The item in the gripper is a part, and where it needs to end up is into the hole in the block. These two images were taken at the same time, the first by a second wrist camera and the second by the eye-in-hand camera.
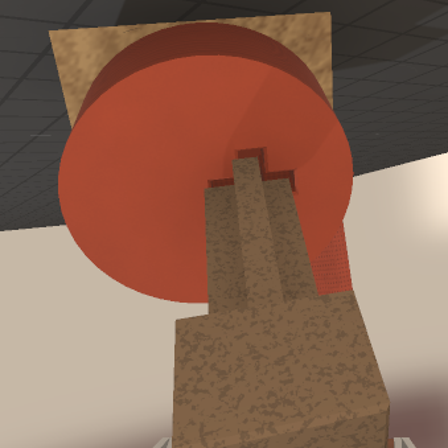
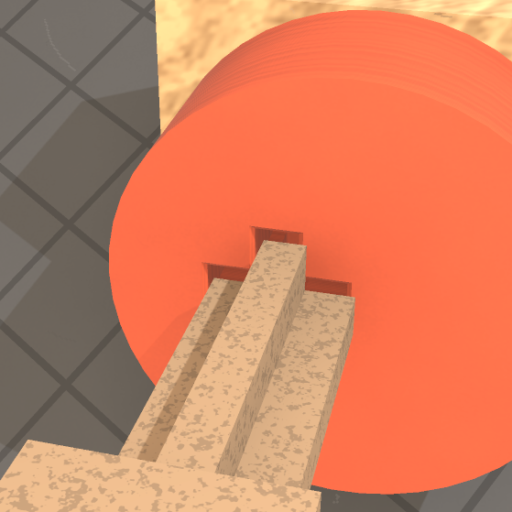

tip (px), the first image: (247, 191)
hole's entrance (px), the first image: (254, 187)
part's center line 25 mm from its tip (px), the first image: (254, 236)
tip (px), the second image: (284, 302)
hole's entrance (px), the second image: (275, 294)
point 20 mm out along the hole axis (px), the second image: (251, 354)
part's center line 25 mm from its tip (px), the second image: (255, 374)
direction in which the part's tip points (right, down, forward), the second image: [0.24, -0.40, 0.89]
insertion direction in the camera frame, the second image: [0.25, -0.45, 0.86]
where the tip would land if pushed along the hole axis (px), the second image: (286, 296)
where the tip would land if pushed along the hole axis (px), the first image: (247, 188)
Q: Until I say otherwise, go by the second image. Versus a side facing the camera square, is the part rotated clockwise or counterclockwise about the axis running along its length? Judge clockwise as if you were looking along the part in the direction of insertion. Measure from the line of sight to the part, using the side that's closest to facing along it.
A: counterclockwise
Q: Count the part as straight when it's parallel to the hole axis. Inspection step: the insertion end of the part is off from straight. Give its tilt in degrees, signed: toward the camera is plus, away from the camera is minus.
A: -3°
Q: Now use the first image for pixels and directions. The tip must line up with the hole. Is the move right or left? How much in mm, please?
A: 2.4 mm right
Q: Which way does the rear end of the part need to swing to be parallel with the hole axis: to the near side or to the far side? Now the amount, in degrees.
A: 3° to the near side
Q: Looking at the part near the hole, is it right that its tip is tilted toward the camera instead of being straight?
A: Yes
